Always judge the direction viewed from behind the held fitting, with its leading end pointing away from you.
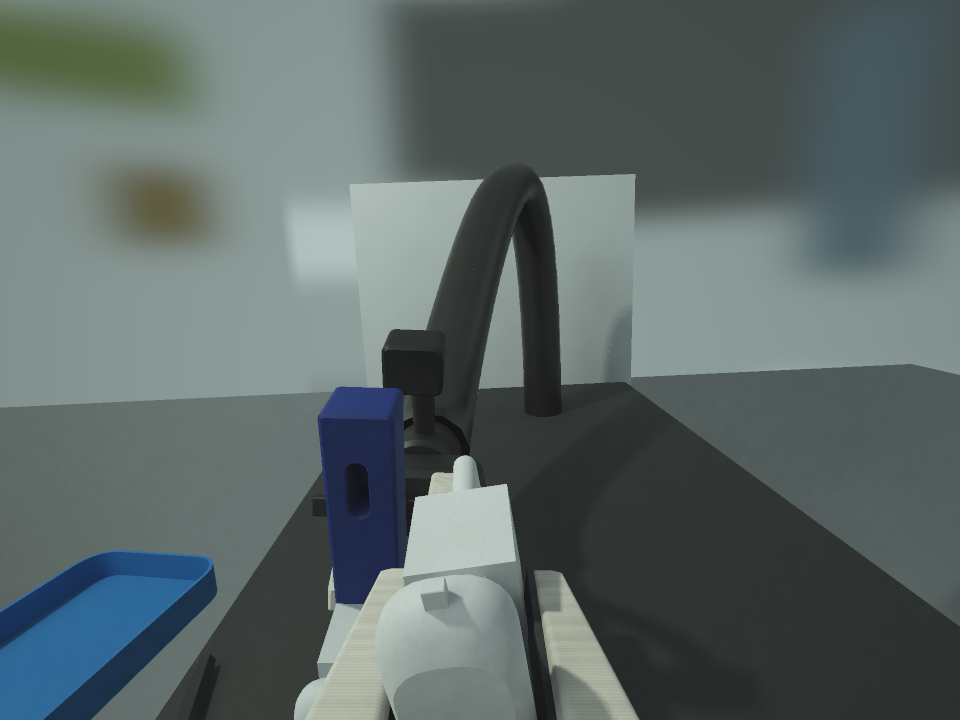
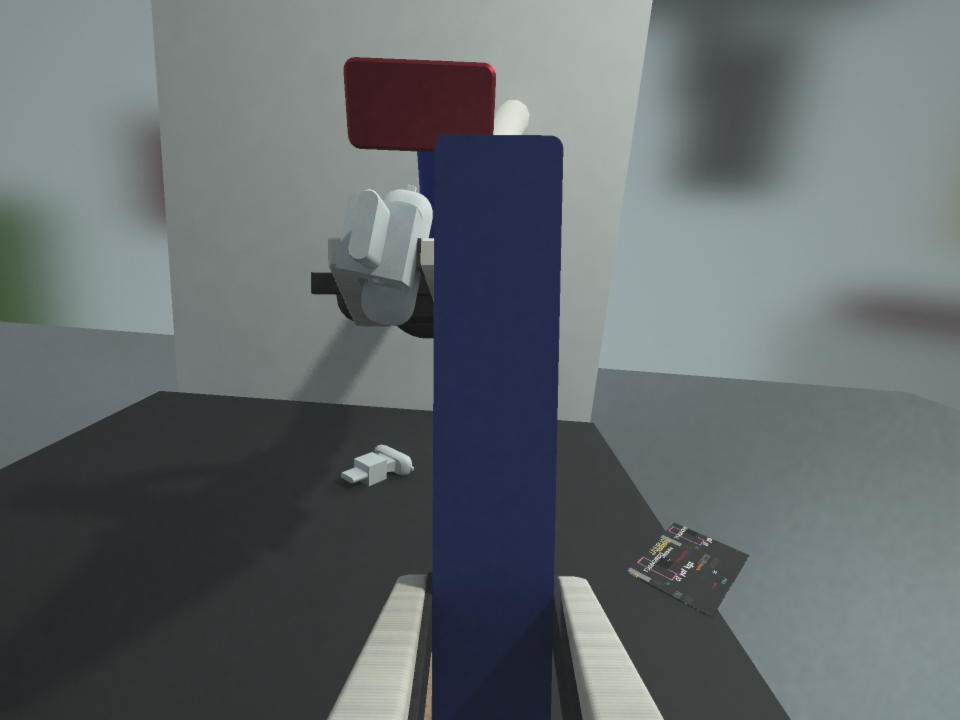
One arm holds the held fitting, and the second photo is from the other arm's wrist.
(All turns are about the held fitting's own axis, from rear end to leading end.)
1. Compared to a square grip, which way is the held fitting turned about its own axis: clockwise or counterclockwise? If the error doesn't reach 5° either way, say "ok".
Counterclockwise

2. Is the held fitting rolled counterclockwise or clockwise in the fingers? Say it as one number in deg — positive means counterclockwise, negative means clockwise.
11
